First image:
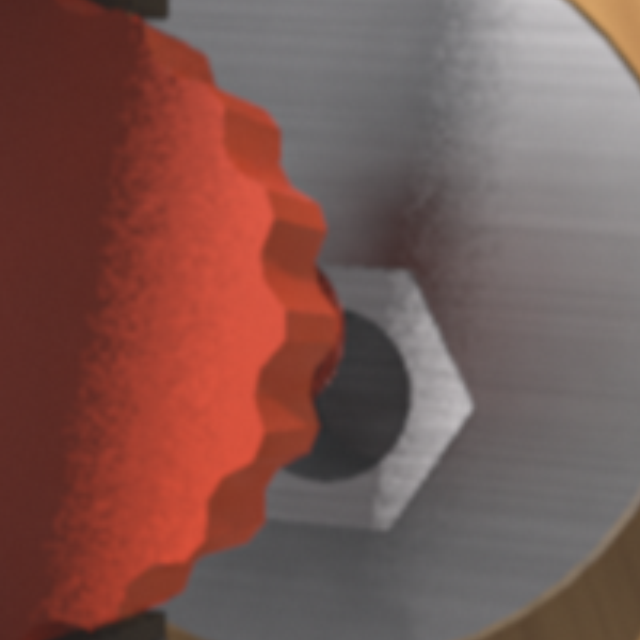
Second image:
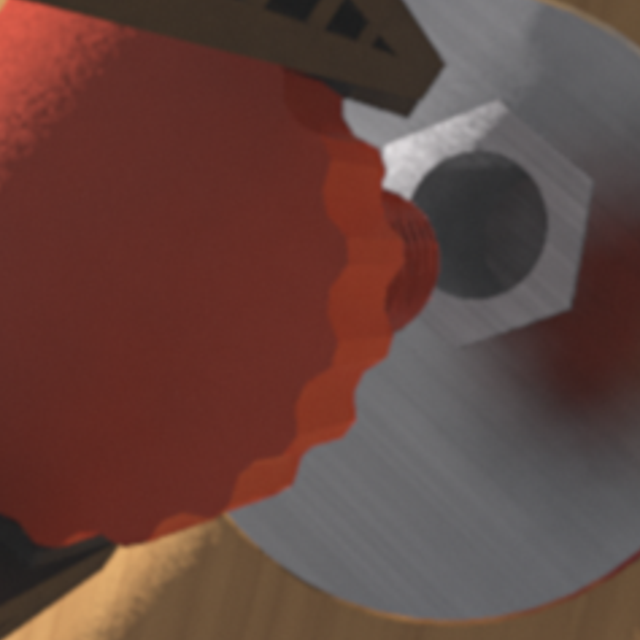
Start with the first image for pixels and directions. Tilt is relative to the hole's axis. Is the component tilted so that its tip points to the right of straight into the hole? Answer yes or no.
yes

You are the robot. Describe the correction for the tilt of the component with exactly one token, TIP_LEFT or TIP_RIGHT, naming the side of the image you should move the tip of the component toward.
TIP_LEFT

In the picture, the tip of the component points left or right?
right

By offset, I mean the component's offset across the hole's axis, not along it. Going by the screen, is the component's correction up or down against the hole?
The correction is down on the screen.
